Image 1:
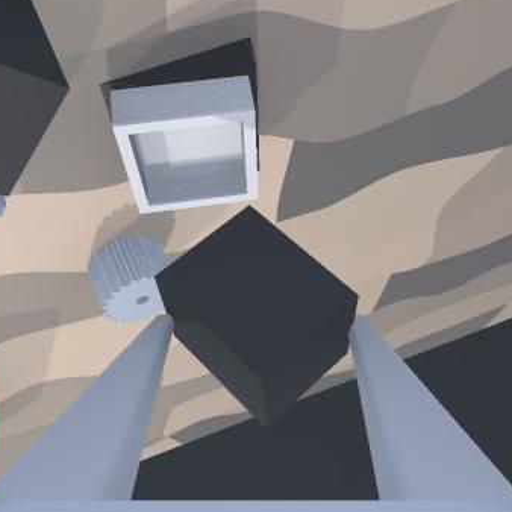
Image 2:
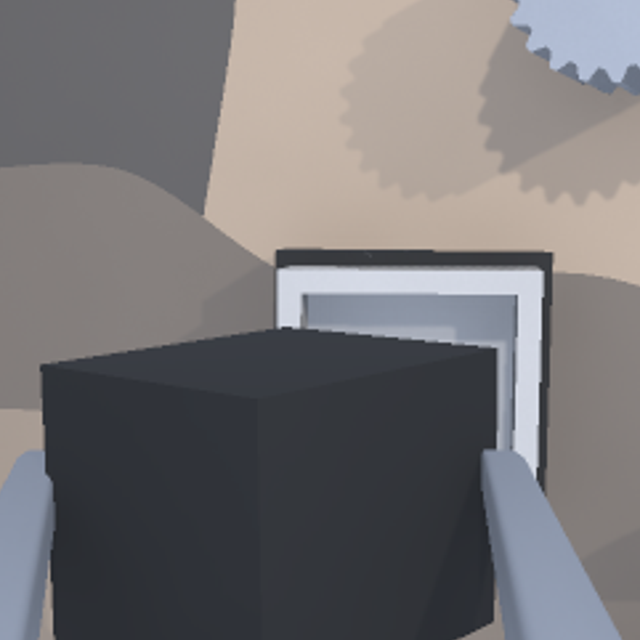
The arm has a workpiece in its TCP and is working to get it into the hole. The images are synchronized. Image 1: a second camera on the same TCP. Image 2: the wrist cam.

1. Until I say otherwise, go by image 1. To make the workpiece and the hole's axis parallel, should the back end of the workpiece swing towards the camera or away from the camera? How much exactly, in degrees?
4° away
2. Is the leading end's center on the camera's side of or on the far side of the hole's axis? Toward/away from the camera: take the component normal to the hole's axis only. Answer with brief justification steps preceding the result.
Leading end at (210, 273), hole at (192, 166)
Gap along the axis ≈ 44.0 mm
Pushed straight in, it lands at (195, 161)
Its miss has a component of 4.7 px towards the camera
Scale that way ≈ 2.05 px/mm
Offset = 4.7 / 2.05 = 2.3 mm
Answer: camera's side
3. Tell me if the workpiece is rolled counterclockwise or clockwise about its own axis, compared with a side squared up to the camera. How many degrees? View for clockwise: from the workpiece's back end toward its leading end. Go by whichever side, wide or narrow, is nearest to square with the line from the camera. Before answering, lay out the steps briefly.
Across its leading end, its midline runs from (165, 308) to (252, 240)
Square to the camera, that would run from (170, 316) to (249, 231)
So it's rolled about 19° clockwise
Answer: 19° clockwise
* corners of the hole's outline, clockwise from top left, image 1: (127, 134), (243, 121), (247, 193), (148, 206)
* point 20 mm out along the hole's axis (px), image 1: (198, 214)
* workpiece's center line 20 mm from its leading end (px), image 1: (255, 315)
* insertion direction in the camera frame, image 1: [-0.15, -0.89, 0.44]
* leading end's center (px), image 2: (384, 466)
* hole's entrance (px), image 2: (406, 400)
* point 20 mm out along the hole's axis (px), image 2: (401, 420)
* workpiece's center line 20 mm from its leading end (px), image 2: (283, 496)
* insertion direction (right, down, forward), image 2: [0.15, -0.14, 0.98]
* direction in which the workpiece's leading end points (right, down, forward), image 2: [0.69, -0.14, 0.71]
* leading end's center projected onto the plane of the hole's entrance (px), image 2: (398, 413)
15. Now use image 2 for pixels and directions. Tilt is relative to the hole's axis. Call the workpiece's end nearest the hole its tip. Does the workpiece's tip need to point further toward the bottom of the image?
Yes
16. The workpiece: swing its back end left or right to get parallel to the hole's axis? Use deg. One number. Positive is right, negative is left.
+35
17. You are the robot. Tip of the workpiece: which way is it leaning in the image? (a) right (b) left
a
